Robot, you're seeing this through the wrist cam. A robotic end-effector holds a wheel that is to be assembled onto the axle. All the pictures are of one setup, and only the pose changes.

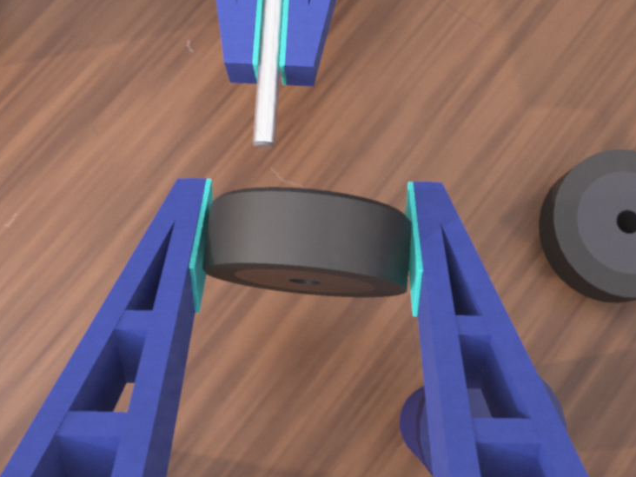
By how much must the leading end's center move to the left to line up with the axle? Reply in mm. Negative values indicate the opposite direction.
+8
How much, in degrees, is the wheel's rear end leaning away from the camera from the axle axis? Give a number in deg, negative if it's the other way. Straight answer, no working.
-0.5
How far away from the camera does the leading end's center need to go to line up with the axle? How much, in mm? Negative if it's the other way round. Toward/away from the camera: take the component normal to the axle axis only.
+3
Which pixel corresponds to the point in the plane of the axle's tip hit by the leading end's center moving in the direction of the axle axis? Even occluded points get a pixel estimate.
(315, 145)
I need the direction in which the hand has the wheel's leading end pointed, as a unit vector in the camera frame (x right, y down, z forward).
[0.10, -0.96, 0.25]

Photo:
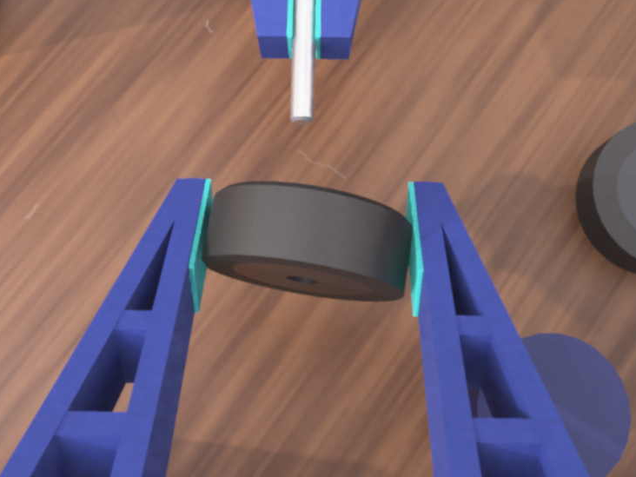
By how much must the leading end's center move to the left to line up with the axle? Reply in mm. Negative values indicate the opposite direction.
+2
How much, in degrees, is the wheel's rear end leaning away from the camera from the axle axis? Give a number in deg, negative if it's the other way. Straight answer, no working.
-2.3
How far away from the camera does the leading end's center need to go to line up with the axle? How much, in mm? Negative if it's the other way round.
-4
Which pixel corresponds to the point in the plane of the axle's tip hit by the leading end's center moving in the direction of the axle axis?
(315, 130)
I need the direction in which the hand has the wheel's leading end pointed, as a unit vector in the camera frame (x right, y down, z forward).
[0.16, -0.95, 0.27]

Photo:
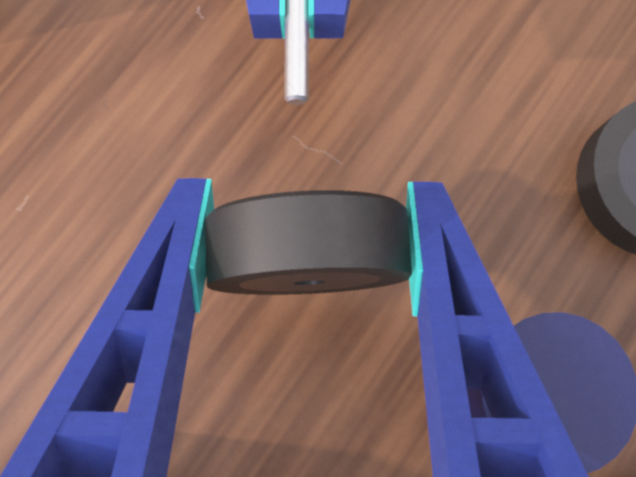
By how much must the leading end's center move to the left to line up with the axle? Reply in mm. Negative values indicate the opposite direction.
+1
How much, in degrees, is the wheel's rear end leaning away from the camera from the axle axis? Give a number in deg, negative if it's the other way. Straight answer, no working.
-0.3
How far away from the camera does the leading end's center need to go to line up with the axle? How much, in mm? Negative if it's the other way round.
-7
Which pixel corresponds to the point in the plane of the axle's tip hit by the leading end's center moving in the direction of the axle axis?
(306, 118)
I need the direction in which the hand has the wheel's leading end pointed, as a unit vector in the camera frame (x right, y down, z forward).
[-0.05, -0.97, 0.23]

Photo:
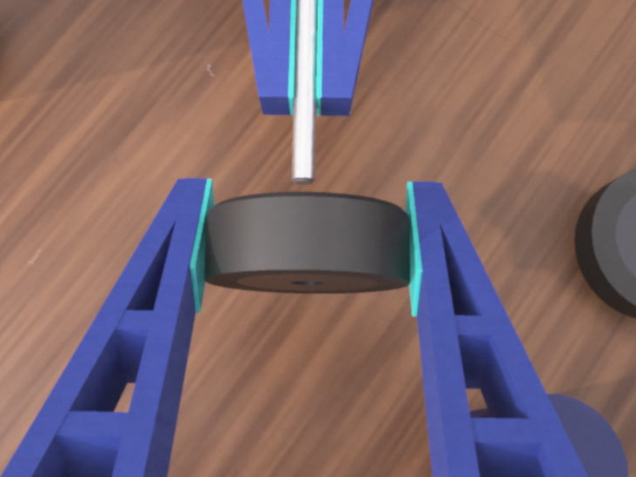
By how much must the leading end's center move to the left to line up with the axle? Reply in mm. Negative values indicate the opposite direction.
+1
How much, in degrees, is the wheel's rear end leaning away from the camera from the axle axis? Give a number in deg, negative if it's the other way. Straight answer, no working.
0.0
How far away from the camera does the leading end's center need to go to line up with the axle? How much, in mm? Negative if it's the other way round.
-1
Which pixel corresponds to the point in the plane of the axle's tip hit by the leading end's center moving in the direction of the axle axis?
(309, 184)
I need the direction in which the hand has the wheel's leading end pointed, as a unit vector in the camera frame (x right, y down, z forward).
[0.01, -0.97, 0.23]

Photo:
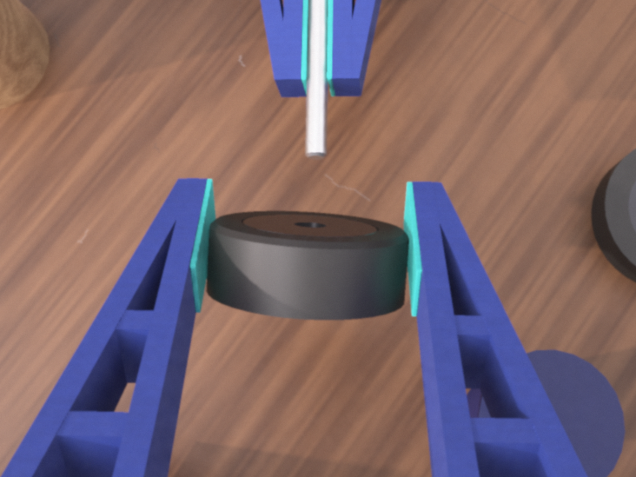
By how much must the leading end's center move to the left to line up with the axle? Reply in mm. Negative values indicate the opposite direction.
-1
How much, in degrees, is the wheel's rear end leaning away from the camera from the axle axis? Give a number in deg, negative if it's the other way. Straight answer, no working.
+19.4
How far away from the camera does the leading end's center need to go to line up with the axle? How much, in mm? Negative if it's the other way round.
+7
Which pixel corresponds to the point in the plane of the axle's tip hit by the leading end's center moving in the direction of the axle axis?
(311, 144)
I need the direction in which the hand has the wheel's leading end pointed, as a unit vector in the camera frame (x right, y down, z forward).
[0.06, -0.99, -0.11]
